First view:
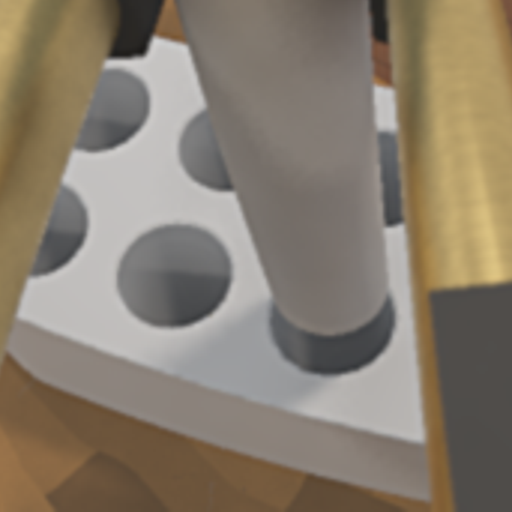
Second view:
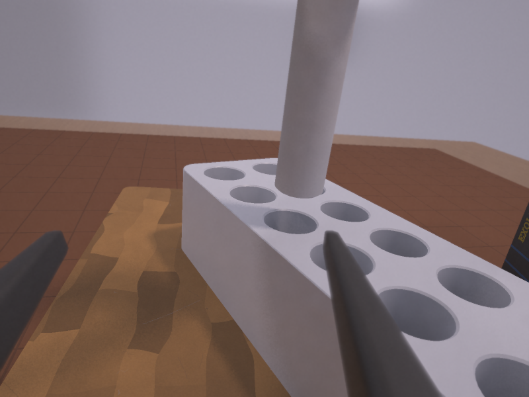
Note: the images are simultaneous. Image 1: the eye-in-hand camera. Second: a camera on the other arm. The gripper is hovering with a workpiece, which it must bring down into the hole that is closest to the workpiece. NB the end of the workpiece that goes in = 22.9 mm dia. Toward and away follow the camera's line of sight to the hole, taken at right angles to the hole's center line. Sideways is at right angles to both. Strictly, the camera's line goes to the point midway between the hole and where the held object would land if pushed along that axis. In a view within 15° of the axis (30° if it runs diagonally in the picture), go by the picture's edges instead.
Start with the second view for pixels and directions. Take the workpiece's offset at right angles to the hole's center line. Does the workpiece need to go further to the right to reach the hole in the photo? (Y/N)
N

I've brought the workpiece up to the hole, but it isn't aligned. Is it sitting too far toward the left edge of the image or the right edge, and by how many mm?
The right edge, 2 mm

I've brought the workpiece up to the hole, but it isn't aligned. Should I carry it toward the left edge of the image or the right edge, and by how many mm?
The left edge, 2 mm

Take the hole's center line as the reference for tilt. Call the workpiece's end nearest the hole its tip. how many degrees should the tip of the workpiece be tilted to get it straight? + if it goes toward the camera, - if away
+4°
